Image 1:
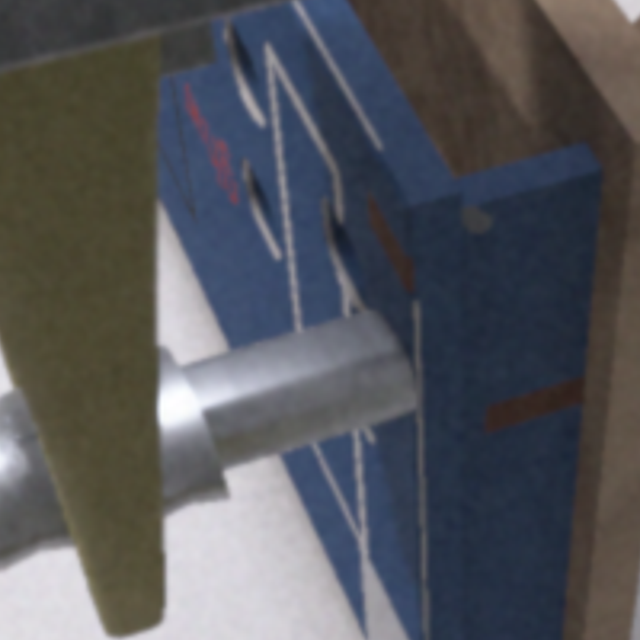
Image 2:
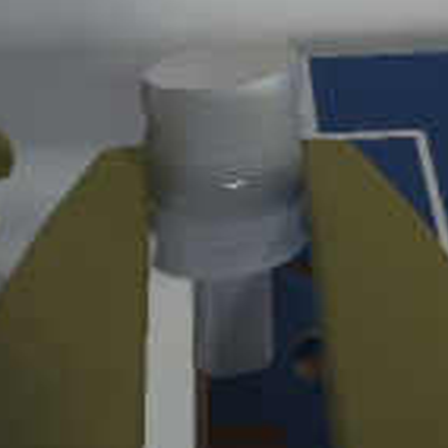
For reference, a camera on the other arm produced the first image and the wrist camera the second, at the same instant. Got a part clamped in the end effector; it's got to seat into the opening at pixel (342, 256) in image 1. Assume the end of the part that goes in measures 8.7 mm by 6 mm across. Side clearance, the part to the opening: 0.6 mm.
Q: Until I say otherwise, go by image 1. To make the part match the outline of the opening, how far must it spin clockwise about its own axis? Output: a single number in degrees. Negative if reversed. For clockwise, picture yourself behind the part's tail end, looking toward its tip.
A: +11
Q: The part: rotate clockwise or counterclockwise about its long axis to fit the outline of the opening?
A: Clockwise
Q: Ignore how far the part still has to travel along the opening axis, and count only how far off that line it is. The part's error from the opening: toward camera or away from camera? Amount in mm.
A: Toward camera, 8 mm.
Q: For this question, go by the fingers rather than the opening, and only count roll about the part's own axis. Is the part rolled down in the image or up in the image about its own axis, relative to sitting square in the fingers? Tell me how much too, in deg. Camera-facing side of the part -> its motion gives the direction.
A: 11 degrees up
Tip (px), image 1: (395, 359)
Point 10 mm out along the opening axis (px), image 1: (220, 291)
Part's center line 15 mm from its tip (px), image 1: (204, 417)
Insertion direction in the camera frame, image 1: [0.91, -0.32, 0.26]
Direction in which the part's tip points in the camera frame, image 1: [0.91, -0.32, 0.26]
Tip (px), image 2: (233, 355)
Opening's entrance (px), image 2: (335, 353)
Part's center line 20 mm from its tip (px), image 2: (228, 220)
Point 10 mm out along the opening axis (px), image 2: (336, 288)
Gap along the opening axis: 0 mm
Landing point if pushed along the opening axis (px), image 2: (233, 356)
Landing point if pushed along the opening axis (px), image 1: (397, 359)
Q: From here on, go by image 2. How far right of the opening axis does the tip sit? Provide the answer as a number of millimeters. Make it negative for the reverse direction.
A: -12
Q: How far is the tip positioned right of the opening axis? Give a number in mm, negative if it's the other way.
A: -12
